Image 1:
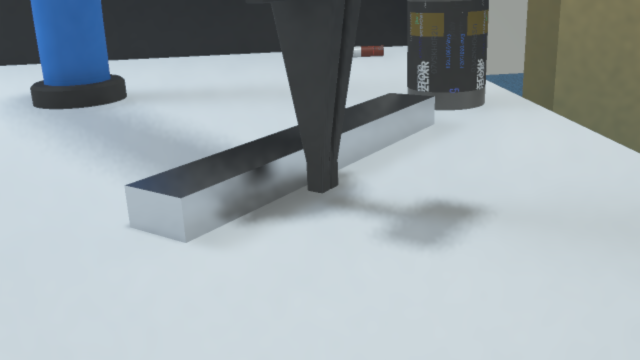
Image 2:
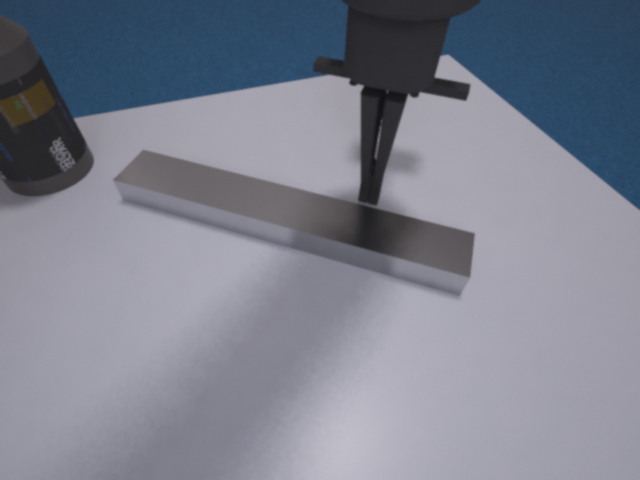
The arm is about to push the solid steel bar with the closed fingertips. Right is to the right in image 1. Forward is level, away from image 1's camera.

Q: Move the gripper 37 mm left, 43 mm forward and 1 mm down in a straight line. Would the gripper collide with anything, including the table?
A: Yes
